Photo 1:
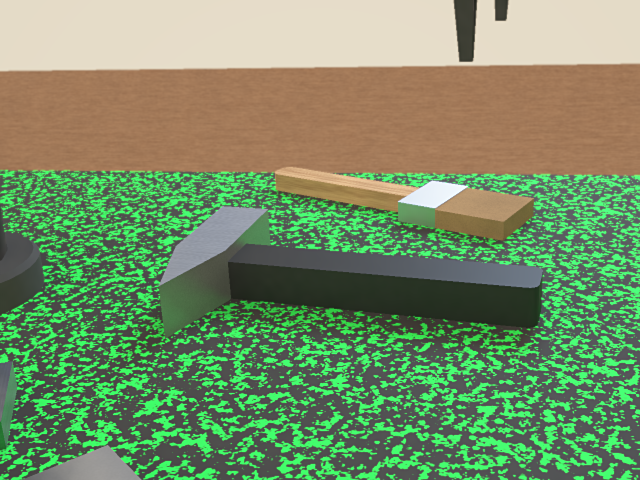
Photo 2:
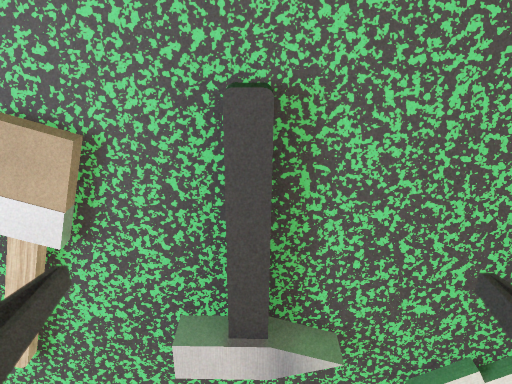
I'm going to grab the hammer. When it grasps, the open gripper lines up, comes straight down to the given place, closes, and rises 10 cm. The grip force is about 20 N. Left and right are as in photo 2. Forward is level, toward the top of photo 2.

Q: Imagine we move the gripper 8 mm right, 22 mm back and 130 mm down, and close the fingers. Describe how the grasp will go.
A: It swings in the fingers, since they grip too far from its center of mass.

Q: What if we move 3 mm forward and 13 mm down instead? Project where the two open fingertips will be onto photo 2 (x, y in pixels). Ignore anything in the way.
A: (91, 236) and (452, 241)
